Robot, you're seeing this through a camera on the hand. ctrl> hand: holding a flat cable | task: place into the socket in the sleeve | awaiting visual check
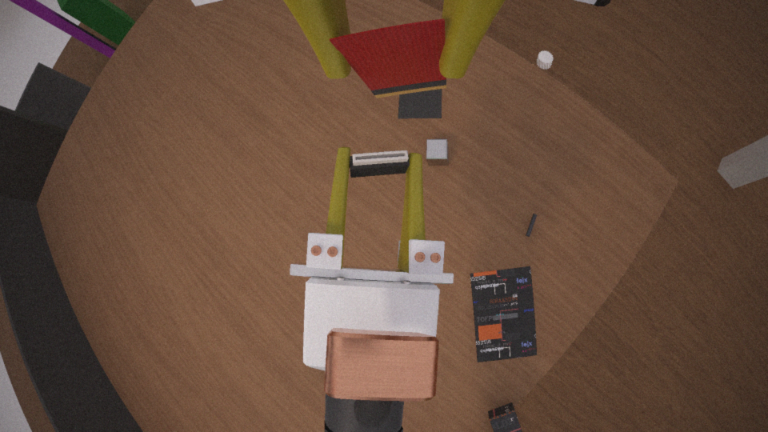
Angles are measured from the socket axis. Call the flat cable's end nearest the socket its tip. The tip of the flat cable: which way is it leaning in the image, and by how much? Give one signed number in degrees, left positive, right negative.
-10.7°
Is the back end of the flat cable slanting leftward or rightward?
It slants leftward.
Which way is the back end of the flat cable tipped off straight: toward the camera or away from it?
The back end is tipped toward the camera.
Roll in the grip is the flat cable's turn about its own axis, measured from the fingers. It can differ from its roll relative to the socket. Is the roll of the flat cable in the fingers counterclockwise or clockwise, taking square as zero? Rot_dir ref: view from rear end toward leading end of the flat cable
counterclockwise
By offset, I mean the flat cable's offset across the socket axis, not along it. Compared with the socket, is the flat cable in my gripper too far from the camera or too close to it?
It's too far from the camera.
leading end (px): (411, 91)
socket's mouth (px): (380, 156)
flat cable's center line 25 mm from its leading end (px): (402, 69)
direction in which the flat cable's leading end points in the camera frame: [0.18, -0.09, 0.98]
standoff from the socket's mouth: 0.067 m
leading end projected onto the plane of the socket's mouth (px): (391, 155)
